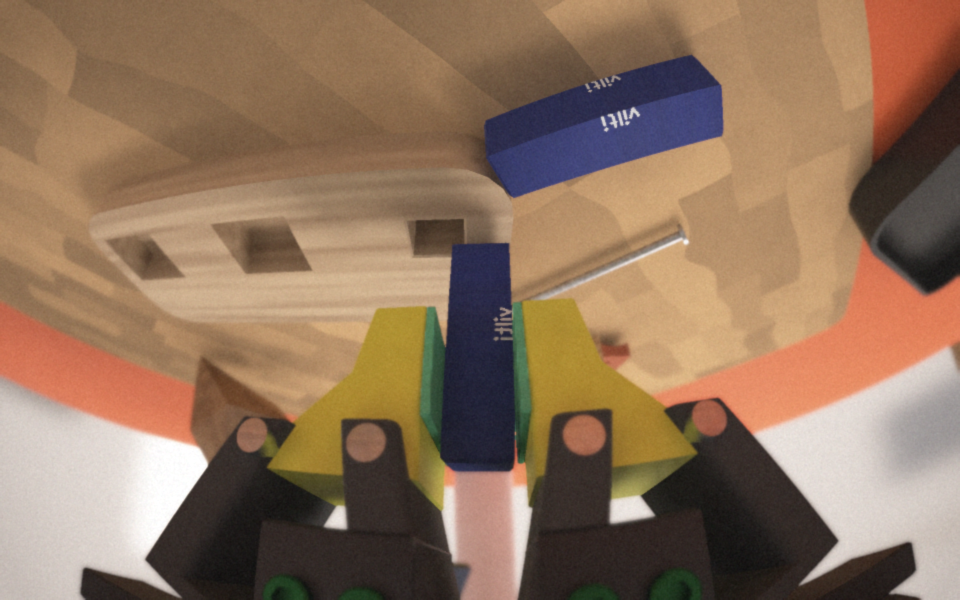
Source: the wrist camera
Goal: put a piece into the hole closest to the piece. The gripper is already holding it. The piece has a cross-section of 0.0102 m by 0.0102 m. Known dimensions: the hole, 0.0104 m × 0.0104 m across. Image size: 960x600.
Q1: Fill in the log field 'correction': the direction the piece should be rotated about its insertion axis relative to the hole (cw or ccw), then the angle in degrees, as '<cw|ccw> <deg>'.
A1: cw 4
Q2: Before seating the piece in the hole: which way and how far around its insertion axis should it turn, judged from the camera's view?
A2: clockwise 4°
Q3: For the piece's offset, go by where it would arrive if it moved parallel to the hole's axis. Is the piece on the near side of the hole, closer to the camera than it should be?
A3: No
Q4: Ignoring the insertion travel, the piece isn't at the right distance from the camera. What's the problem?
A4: It's too far from the camera.
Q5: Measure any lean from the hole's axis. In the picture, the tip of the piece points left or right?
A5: right
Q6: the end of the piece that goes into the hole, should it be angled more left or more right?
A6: left
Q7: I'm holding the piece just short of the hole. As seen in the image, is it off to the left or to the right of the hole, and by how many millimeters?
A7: To the right, 8.6 mm
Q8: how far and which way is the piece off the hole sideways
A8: 8.6 mm right
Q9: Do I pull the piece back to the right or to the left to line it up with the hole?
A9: left
